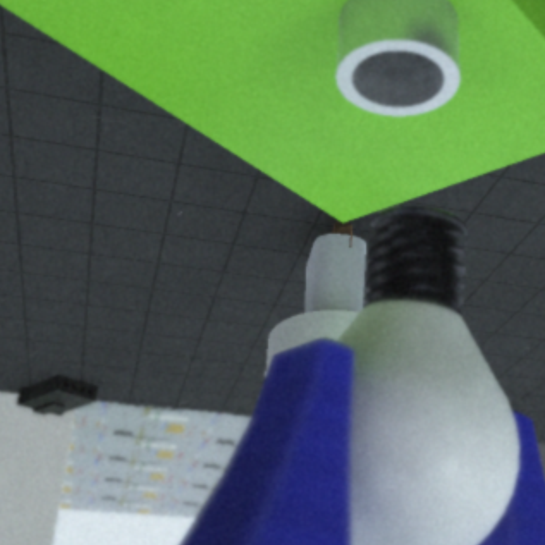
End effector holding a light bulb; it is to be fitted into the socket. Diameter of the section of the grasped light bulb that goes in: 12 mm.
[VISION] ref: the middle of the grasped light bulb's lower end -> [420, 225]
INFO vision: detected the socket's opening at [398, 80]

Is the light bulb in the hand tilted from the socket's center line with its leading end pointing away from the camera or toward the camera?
toward

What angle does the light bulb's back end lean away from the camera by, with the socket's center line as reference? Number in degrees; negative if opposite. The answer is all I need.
4.5

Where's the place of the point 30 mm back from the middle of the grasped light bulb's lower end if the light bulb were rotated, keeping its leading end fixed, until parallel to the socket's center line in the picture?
[420, 471]

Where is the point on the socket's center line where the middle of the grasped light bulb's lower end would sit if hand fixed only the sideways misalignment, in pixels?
[396, 233]

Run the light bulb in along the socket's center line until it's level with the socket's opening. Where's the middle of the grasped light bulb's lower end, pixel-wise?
[419, 70]

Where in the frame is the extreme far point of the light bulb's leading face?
[419, 243]

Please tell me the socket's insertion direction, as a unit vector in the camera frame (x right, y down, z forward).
[0.00, -0.89, 0.46]

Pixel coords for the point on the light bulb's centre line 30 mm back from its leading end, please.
[397, 474]

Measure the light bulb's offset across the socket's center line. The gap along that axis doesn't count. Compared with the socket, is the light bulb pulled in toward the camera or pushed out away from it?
Pulled in

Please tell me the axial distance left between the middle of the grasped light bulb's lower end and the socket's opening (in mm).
23 mm

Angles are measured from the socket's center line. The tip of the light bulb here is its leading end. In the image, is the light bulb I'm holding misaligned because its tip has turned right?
Yes

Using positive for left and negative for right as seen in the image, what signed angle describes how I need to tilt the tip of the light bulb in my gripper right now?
4.8°

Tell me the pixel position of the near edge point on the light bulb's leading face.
[420, 204]
